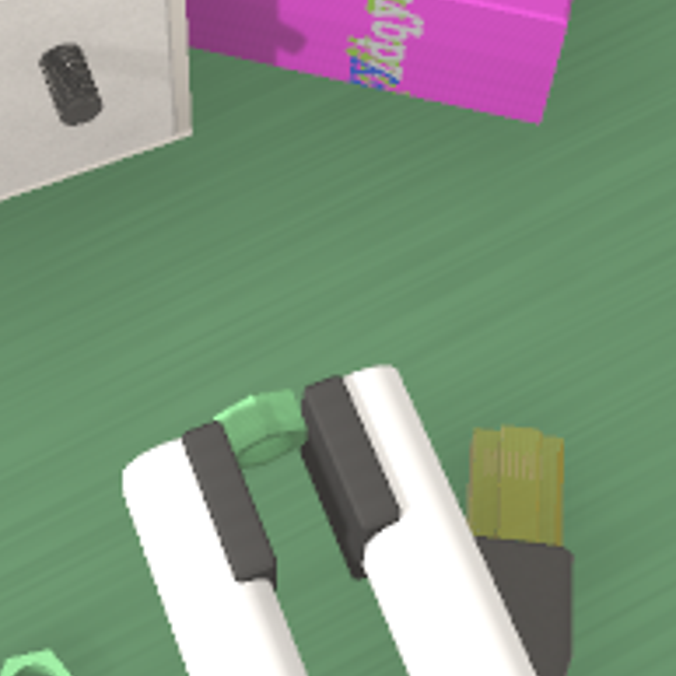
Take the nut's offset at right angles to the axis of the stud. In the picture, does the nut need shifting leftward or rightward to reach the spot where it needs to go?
It needs shifting leftward.
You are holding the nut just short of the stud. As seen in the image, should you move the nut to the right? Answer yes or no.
No
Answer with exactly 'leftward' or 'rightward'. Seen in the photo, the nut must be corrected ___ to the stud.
leftward
